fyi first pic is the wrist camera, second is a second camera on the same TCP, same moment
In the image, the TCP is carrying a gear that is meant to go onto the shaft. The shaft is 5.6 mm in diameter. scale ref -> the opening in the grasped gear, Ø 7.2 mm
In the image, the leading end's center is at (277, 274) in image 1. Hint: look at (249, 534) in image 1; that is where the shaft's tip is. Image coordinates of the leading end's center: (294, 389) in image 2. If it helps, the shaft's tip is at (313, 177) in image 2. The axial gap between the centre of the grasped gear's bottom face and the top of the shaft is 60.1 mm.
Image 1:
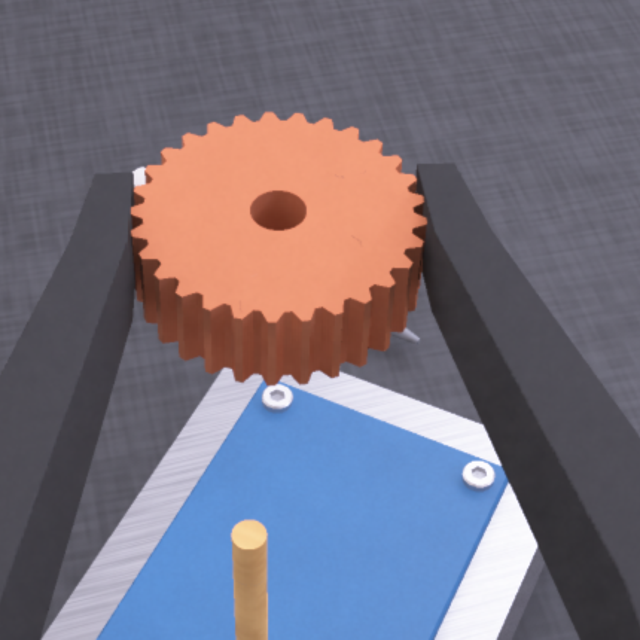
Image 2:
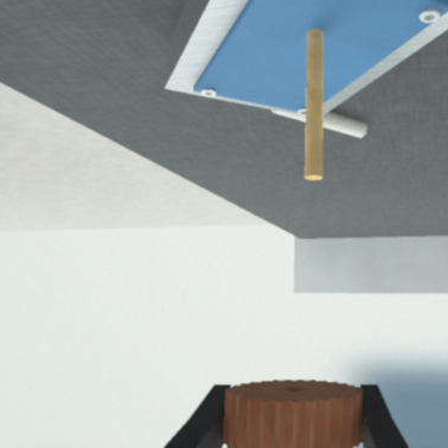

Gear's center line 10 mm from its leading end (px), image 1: (278, 221)
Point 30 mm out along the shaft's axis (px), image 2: (312, 277)
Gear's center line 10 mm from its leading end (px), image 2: (293, 429)
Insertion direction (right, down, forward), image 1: [0.00, 0.70, 0.71]
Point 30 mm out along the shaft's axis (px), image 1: (246, 417)
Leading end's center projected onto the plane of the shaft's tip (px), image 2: (298, 177)

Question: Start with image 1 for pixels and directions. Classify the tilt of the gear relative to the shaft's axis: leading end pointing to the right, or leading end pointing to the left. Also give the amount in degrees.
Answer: Left, 1 deg

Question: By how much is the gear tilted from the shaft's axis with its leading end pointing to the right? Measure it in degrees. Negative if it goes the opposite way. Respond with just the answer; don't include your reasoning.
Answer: -1
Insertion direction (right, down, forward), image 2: [0.00, -0.96, 0.28]
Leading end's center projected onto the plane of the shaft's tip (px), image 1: (278, 534)

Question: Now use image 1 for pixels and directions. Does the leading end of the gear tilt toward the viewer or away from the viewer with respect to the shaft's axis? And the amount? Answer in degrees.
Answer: Away, 1 deg

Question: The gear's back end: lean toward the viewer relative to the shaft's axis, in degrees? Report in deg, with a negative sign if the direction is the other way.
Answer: 1
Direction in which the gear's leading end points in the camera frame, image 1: [-0.01, 0.70, 0.72]

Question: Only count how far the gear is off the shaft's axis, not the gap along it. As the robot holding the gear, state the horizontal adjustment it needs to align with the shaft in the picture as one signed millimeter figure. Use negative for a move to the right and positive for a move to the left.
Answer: +4.6 mm

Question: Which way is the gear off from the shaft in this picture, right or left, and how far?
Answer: Right, 4.6 mm
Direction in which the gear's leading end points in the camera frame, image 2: [0.01, -0.96, 0.29]
